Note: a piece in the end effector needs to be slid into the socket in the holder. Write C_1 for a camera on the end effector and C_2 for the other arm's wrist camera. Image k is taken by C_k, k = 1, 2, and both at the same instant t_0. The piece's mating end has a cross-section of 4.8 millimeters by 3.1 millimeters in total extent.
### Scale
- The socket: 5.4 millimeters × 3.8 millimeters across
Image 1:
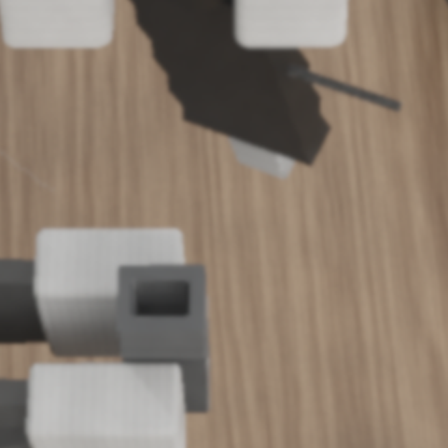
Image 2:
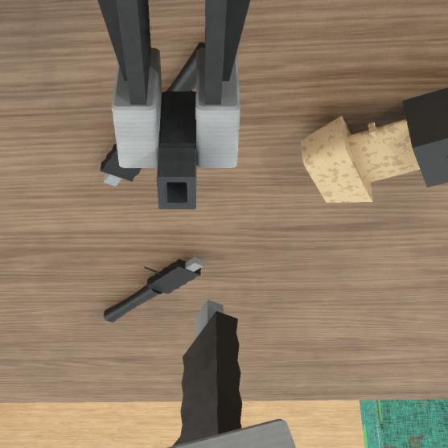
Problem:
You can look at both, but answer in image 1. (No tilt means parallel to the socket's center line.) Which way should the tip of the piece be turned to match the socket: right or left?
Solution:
Left
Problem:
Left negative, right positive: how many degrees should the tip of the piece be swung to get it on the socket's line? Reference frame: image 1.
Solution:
-11°
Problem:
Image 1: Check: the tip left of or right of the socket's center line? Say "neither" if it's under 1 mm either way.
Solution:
right
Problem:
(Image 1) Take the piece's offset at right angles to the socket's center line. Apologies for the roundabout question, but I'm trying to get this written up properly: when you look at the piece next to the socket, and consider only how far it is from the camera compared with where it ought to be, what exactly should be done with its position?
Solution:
Move it closer to the camera
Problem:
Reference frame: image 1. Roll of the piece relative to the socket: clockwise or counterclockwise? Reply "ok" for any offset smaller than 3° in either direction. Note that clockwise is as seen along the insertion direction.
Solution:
clockwise
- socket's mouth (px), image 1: (161, 297)
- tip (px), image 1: (269, 157)
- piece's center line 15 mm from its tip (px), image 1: (236, 75)
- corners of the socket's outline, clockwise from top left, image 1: (133, 279), (189, 279), (189, 315), (132, 315)
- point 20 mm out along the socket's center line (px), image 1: (152, 207)
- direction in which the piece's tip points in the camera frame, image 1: [0.21, 0.45, 0.87]
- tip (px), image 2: (209, 310)
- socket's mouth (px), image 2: (176, 193)
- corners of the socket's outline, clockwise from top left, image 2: (165, 183), (187, 183), (187, 203), (166, 203)
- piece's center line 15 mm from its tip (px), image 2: (209, 380)
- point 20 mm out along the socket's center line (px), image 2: (173, 285)
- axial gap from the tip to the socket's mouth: 18.1 mm
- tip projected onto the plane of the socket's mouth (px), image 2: (208, 230)
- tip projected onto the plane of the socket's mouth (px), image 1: (267, 242)
